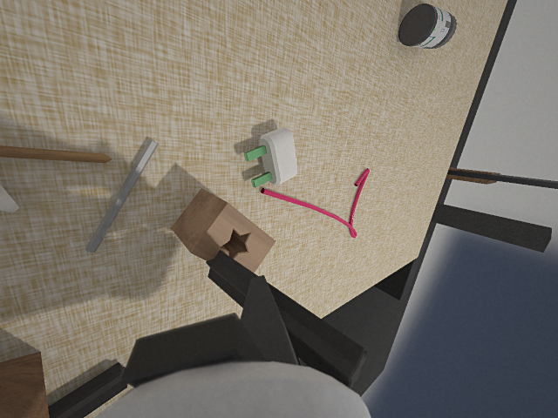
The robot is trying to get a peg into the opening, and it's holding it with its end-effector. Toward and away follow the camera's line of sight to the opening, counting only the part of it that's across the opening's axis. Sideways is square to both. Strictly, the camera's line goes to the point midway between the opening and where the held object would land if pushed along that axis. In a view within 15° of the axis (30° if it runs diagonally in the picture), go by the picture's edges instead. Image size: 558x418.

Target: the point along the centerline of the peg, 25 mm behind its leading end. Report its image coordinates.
(242, 282)

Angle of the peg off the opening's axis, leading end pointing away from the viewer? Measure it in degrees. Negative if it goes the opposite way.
-5

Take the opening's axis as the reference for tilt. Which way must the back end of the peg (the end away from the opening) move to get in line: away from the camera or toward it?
Toward it

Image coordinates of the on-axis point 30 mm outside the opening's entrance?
(264, 267)

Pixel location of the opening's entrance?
(236, 245)

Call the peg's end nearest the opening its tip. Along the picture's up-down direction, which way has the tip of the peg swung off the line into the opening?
Downward

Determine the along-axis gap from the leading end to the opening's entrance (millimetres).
1.2

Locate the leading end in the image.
(216, 263)

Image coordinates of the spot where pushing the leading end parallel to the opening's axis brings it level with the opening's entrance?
(215, 262)

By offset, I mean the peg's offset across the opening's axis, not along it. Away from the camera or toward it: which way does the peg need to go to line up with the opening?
away

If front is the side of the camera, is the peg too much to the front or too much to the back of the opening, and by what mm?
Too much to the front, 2.8 mm.

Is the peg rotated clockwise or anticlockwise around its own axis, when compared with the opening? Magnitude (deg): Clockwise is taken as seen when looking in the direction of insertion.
24 degrees clockwise

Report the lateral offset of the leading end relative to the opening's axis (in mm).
16.9
